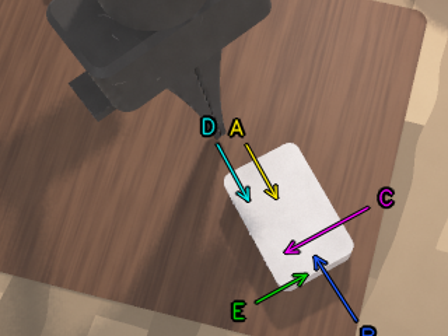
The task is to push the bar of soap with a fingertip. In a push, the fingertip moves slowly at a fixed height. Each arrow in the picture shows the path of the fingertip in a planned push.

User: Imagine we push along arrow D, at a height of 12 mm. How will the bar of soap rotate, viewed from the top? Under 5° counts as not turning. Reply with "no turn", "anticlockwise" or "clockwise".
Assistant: anticlockwise
